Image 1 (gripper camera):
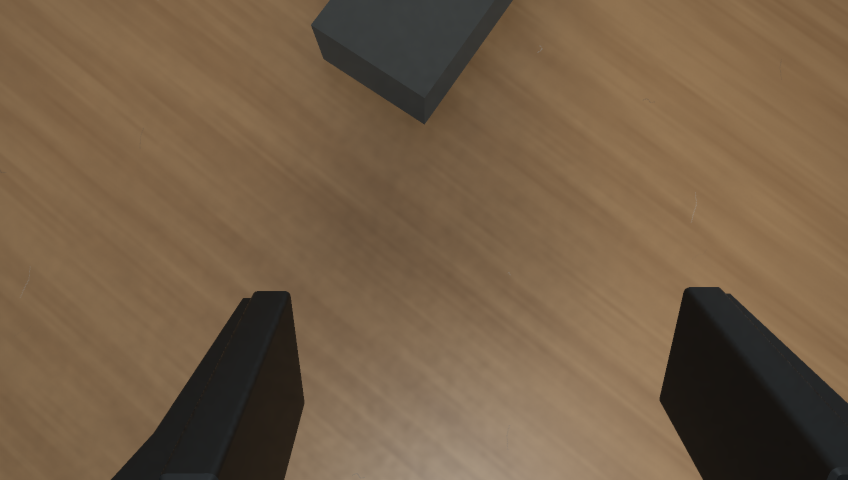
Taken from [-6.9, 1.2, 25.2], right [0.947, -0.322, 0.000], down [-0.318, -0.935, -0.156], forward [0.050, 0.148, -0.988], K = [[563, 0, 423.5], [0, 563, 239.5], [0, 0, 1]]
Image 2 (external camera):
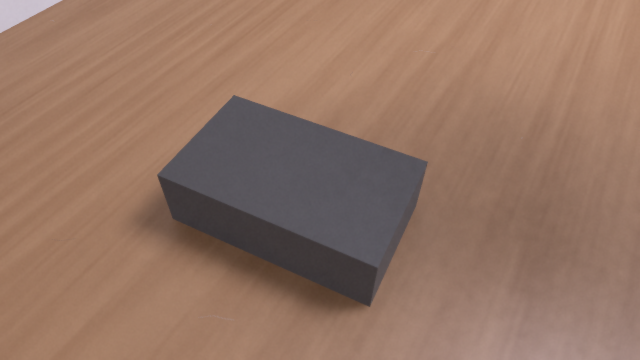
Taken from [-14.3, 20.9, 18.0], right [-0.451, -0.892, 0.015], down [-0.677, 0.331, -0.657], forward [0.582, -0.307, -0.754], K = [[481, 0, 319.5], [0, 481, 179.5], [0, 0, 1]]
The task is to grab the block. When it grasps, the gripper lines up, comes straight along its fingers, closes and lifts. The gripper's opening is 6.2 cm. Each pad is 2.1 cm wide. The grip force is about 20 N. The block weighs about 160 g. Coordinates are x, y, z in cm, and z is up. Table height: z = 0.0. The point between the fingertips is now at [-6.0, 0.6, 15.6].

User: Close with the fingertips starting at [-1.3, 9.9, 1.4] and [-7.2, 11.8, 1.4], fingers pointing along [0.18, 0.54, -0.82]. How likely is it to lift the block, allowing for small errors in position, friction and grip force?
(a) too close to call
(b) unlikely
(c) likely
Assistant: b
